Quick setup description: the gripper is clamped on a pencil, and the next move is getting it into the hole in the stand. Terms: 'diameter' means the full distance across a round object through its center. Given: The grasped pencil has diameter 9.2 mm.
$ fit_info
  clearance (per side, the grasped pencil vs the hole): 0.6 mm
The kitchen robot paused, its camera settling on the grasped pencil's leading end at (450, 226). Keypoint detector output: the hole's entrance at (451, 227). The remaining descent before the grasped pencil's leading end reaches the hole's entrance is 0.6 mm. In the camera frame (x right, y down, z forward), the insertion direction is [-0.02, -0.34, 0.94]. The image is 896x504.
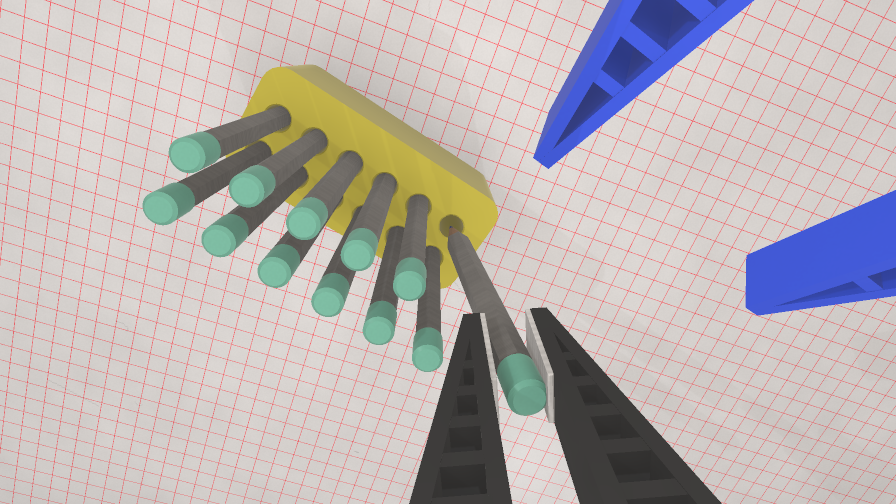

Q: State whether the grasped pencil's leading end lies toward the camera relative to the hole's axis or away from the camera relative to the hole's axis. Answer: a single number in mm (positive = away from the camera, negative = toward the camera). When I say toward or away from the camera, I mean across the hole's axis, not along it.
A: 0
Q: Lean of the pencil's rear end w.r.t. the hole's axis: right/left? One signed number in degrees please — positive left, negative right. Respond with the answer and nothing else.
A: -6
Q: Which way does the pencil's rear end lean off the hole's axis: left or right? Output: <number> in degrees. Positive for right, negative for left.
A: 6
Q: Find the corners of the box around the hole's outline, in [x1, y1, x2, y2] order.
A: [439, 215, 463, 238]
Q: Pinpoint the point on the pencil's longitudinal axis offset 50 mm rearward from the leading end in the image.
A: (469, 268)
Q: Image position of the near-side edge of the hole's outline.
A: (450, 215)
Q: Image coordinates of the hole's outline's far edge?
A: (452, 238)
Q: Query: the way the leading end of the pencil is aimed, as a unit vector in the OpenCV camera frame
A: [-0.13, -0.33, 0.94]
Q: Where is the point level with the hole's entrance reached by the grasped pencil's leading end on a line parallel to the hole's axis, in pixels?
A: (450, 226)
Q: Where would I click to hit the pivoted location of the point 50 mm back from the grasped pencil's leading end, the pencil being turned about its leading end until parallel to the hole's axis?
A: (454, 269)
